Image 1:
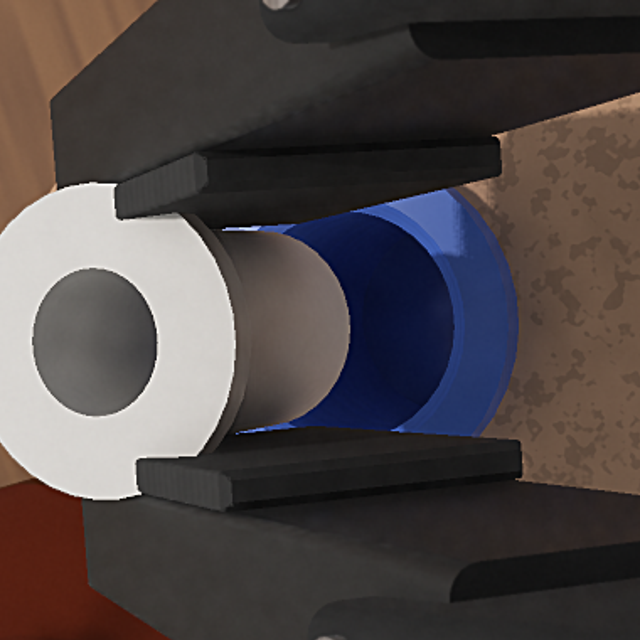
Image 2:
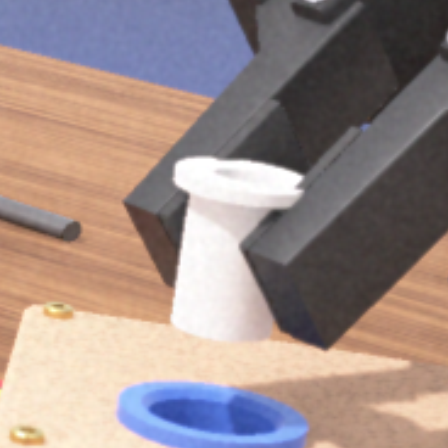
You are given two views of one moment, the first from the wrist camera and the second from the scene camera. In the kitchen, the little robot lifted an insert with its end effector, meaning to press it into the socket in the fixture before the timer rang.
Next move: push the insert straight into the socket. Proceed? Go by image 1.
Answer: Yes. It's lined up and straight, so push it straight in.
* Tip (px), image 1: [257, 329]
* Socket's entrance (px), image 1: [334, 327]
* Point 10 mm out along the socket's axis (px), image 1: [279, 332]
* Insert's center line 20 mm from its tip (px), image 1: [111, 341]
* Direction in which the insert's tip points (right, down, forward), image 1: [0.59, -0.08, 0.81]
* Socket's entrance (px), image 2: [213, 411]
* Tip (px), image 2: [221, 327]
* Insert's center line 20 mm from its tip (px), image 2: [242, 190]
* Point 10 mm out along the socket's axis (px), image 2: [223, 343]
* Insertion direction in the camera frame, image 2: [-0.13, 0.97, 0.20]
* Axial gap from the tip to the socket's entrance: 12.4 mm
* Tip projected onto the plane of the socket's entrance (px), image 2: [208, 410]
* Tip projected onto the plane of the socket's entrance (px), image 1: [328, 323]
